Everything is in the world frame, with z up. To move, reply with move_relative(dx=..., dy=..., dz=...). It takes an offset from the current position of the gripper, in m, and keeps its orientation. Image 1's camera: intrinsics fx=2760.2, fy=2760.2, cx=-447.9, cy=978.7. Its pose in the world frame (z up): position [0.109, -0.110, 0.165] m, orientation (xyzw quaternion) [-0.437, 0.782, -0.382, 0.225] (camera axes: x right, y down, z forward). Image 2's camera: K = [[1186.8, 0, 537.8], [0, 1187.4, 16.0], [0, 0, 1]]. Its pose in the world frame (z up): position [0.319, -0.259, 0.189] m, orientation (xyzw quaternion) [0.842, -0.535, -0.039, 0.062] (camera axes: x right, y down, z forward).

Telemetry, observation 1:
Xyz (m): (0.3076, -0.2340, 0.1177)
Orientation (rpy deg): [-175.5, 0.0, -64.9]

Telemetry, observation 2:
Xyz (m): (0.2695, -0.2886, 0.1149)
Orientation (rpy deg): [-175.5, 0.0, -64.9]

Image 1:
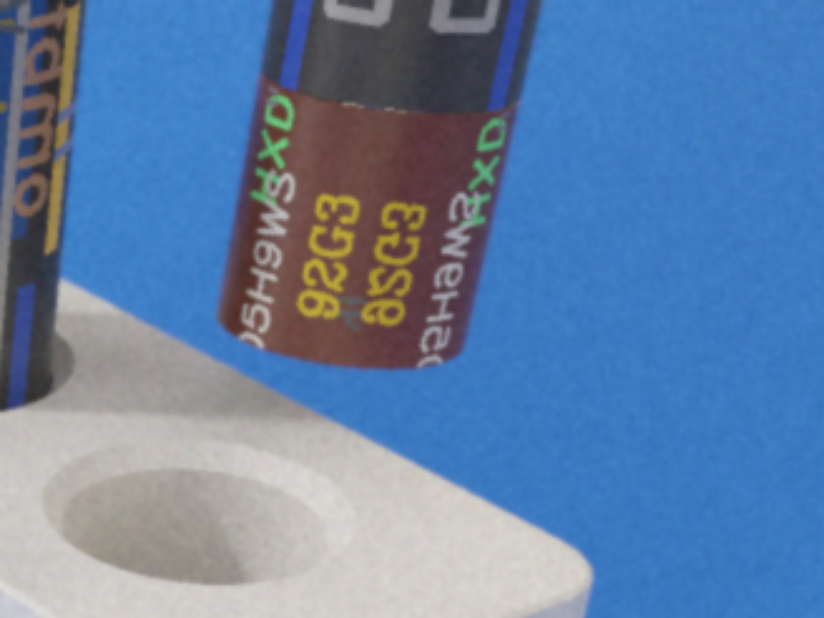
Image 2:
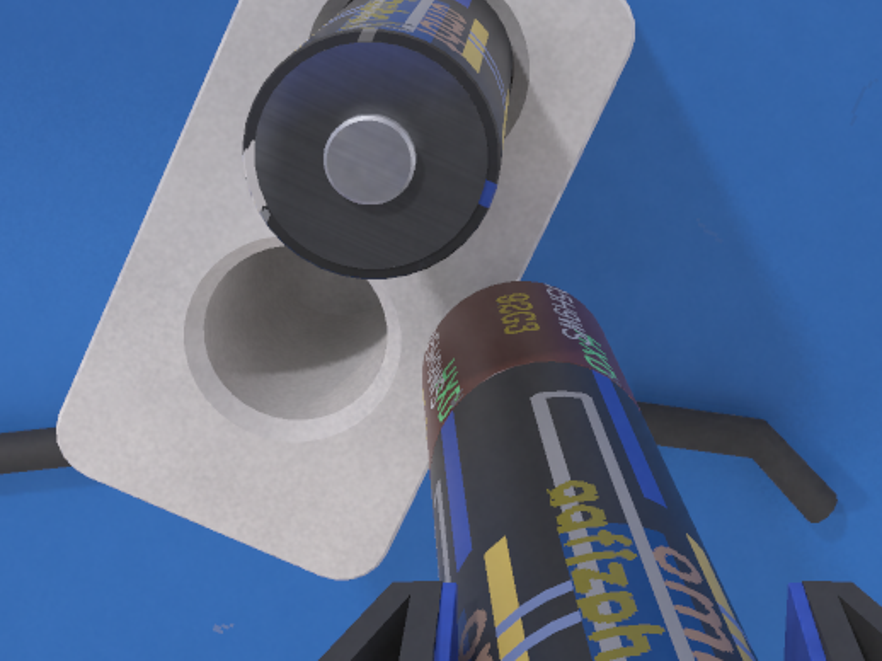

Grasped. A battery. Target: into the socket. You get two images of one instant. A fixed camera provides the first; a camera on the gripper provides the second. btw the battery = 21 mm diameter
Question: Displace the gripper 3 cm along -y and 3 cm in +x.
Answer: move_relative(dx=0.0300, dy=-0.0300, dz=0.0000)
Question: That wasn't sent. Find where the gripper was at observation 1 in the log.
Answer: (0.3076, -0.2340, 0.1177)
